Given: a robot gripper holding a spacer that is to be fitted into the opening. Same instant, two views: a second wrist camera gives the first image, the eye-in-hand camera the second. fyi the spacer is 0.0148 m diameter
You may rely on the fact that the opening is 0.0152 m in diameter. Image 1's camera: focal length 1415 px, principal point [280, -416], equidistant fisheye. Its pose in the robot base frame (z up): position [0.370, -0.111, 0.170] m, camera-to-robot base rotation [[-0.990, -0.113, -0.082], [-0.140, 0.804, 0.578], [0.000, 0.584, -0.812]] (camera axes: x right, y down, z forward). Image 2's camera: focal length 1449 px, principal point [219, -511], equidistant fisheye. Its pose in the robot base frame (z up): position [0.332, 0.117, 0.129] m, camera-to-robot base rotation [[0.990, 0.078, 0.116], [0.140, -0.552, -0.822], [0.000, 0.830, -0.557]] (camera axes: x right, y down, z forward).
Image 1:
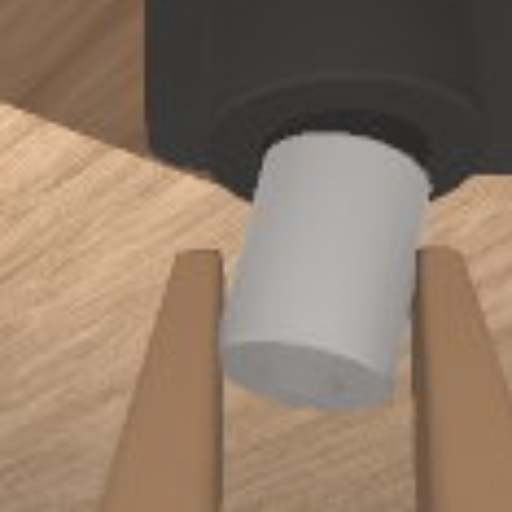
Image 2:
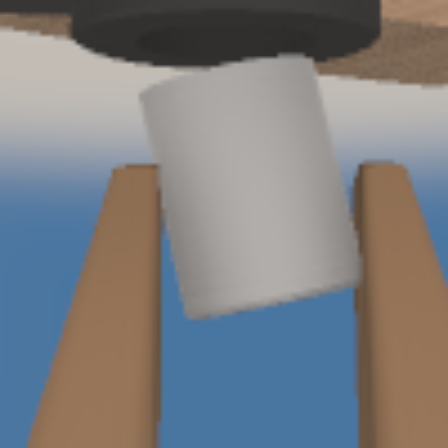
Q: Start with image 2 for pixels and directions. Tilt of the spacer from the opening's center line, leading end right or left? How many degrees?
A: 12° left
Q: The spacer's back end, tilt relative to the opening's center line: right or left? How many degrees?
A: 12° right
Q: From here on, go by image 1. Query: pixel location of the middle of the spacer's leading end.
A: [346, 178]
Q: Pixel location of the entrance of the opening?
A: [345, 154]
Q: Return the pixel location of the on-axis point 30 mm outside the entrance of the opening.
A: [355, 469]
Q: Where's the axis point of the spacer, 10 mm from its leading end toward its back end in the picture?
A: [324, 276]
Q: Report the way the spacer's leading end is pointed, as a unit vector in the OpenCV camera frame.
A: [0.21, -0.57, 0.80]
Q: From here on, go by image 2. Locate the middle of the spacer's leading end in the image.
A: [226, 80]
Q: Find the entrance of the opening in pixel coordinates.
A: [225, 42]
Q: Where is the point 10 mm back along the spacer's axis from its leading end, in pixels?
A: [251, 193]
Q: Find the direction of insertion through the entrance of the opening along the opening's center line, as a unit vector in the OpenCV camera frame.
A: [0.00, -0.83, 0.56]
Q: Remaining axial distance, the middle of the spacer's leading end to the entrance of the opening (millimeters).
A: 3.1 mm
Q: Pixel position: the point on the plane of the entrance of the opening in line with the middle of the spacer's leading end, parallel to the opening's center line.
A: [226, 45]
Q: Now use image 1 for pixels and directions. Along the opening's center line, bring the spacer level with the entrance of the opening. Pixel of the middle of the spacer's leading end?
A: [345, 149]
